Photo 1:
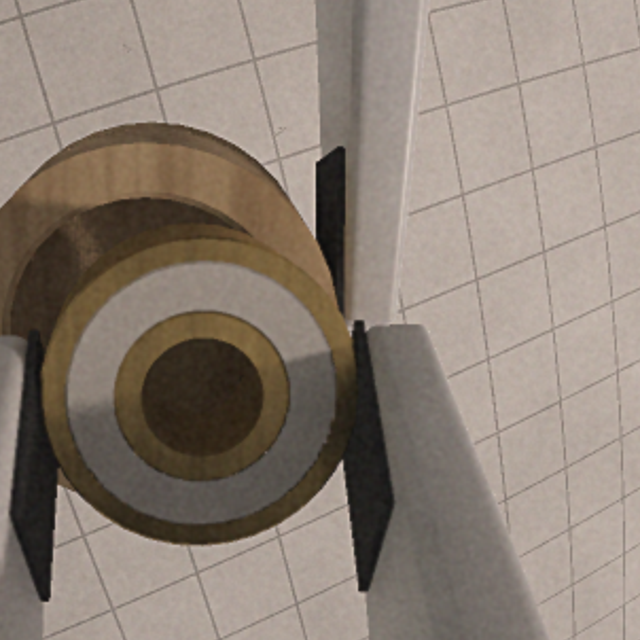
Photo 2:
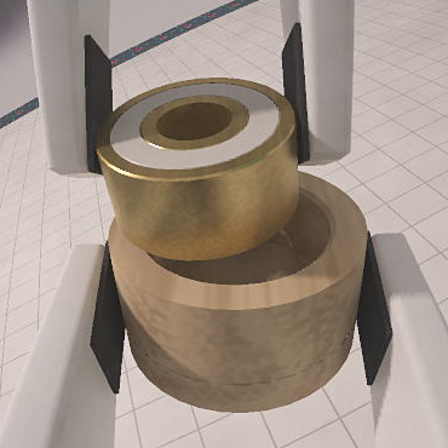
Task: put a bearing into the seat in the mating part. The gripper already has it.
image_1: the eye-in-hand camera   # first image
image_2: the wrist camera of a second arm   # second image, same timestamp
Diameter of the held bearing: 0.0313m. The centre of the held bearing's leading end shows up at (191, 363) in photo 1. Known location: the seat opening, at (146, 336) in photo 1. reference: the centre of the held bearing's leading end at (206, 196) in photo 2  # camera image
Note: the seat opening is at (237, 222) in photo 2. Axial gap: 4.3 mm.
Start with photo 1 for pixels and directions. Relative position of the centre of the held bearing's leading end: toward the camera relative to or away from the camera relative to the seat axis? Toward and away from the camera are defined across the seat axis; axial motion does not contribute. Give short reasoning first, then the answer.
Photo 1: leading end at (191, 363), seat at (146, 336)
Photo 2: leading end at (206, 196), seat at (237, 222)
Let g be the gap along the axis, d the offset away from photo 1's camera, and s the offset to the right in photo 1
s ≈ 5.2 mm
In photo 1 it looks 2.5 mm out along the axis: 0.32 g + 0.95 d - 0.07 s = 2.5
In photo 2 it looks 4.6 mm out along the axis: 0.84 g + 0.54 d + 0.02 s = 4.6
Solving: g = 4.4 mm, d = 1.5 mm
Answer: Away
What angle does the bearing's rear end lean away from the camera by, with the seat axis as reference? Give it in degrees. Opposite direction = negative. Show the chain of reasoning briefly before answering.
Leading end at (191, 363)
10 mm back along its center line: (198, 385)
If it were straight, that would be at (192, 397)
The difference has a component of 11.4 px toward the camera
At about 9.2 px/mm, that's 11.4 / 9.2 = 1.2 mm
Its rear end leans asin(1.2 / 10) = 7° that way, so its leading end points away from the camera
Answer: -7
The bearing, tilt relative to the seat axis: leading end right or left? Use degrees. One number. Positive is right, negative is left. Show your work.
Leading end at (191, 363)
10 mm back along its center line: (198, 385)
If it were straight, that would be at (192, 397)
The difference has a component of 5.7 px right
At about 9.88 px/mm, that's 5.7 / 9.88 = 0.6 mm
Its rear end leans asin(0.6 / 10) = 3° that way, so its leading end points left
Answer: -3
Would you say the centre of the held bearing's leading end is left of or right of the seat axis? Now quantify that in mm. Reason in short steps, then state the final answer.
Leading end at (191, 363), seat at (146, 336)
Gap along the axis ≈ 4.3 mm
Pushed straight in, it lands at (190, 350)
Its miss has a component of 45.1 px right
Scale that way ≈ 8.7 px/mm
Offset = 45.1 / 8.7 = 5.2 mm
Answer: 5.2 mm right
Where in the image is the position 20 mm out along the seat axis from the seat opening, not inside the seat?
(139, 401)
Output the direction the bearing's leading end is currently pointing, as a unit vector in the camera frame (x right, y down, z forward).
[-0.08, -0.23, 0.97]
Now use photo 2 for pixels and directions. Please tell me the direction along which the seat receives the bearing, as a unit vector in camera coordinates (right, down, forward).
[0.04, 0.82, 0.58]
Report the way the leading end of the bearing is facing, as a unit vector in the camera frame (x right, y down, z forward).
[0.10, 0.74, 0.67]
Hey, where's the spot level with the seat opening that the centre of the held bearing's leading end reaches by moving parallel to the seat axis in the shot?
(207, 217)
